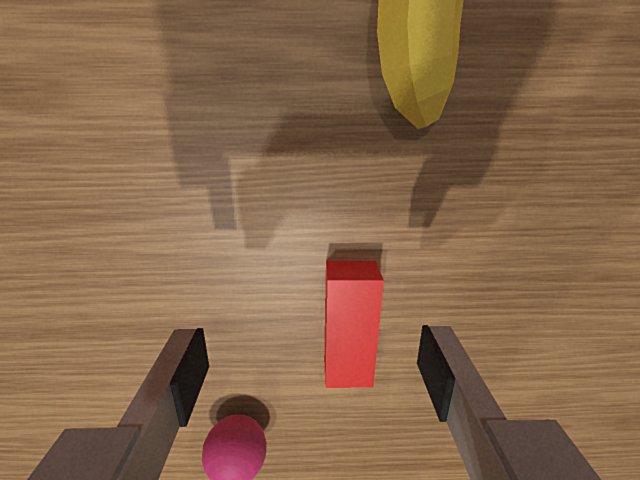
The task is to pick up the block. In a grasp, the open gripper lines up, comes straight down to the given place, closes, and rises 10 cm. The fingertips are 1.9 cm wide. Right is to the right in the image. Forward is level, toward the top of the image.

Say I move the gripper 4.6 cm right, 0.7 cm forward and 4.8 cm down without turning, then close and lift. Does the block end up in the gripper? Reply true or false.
false

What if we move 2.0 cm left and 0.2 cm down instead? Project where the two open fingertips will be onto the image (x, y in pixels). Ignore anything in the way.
[157, 344] and [368, 342]

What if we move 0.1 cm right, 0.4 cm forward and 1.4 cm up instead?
[197, 366] and [435, 363]

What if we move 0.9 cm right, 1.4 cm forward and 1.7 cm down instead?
[237, 291] and [433, 289]

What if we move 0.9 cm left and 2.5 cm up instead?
[155, 401] and [414, 397]

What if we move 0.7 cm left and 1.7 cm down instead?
[202, 319] and [391, 317]

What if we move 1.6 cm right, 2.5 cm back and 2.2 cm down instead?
[261, 356] and [432, 354]

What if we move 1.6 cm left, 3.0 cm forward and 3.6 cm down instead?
[184, 238] and [367, 236]

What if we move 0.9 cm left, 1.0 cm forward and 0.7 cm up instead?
[172, 338] and [403, 335]
